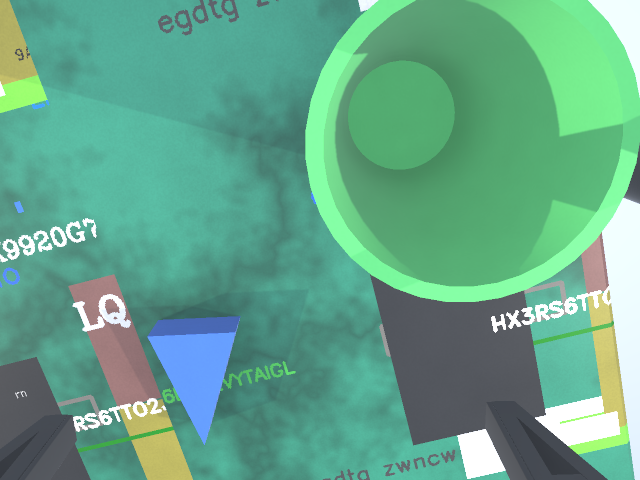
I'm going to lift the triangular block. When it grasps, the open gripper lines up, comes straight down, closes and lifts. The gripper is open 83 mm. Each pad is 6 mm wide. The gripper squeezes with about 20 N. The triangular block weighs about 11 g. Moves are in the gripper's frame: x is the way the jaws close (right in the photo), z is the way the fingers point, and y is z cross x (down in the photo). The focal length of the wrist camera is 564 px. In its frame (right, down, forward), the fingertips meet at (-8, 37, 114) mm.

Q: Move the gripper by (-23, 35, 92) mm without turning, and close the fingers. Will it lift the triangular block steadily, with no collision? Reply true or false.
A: false

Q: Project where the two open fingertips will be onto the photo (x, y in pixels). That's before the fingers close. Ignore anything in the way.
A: (128, 367) and (349, 360)

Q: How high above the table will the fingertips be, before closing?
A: 21 mm

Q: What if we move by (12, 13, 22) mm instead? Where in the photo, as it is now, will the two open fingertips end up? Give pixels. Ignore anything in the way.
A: (168, 419) and (506, 409)

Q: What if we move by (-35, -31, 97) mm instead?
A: (78, 191) and (312, 183)

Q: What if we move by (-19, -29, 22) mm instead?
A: (14, 261) and (381, 249)
